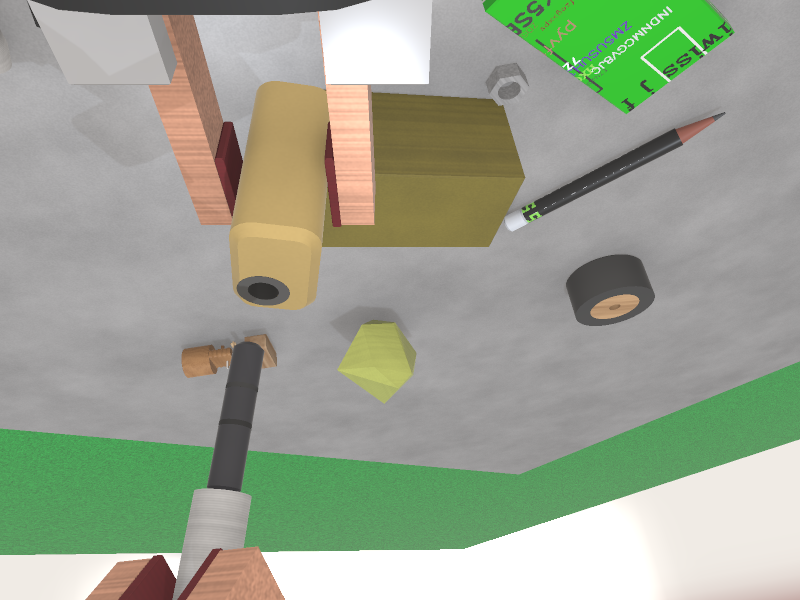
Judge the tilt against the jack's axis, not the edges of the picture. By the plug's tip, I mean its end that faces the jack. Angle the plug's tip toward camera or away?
away
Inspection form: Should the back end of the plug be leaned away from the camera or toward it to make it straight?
The back end should be leaned 7.0° toward the camera.
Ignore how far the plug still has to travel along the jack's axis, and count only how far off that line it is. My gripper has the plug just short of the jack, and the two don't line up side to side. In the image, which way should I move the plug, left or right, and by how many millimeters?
Right, 1.2 mm
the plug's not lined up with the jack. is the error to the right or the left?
to the left
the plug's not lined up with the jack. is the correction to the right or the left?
to the right
